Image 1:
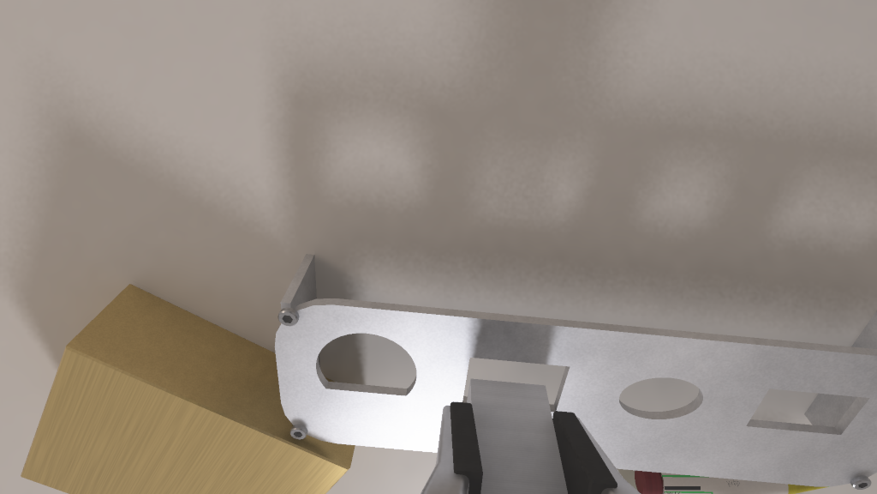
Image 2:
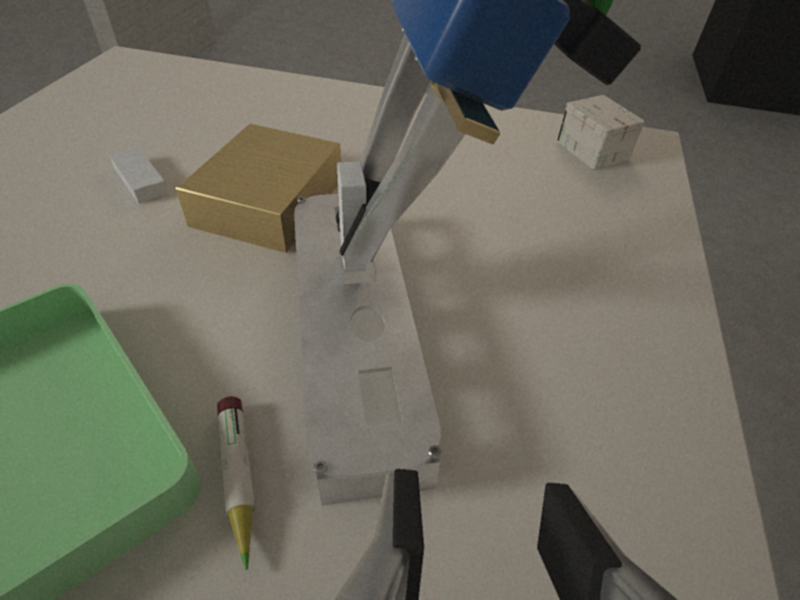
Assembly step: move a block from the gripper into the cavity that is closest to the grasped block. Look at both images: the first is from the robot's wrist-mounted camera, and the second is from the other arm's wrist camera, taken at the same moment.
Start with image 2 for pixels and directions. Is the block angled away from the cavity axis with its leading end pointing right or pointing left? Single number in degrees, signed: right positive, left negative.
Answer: 0

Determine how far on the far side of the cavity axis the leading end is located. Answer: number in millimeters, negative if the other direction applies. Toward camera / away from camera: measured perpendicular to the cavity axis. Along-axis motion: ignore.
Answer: 2.8

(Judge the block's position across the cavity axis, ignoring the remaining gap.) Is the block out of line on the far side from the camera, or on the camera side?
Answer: On the far side from the camera, 2.8 mm.
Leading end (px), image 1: [504, 395]
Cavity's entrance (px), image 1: [514, 385]
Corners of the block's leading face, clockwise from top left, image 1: [472, 378], [543, 385], [535, 411], [467, 405]
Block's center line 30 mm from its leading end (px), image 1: [513, 481]
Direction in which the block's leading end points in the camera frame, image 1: [0.04, -0.50, 0.86]
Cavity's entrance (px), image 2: [357, 265]
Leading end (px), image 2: [353, 259]
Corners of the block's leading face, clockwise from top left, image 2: [342, 248], [360, 247], [365, 271], [345, 272]
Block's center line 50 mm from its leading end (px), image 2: [351, 191]
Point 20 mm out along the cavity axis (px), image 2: [357, 240]
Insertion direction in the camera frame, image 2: [-0.04, 0.69, 0.72]
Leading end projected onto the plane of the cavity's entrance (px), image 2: [353, 262]
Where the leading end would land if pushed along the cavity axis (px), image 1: [504, 389]
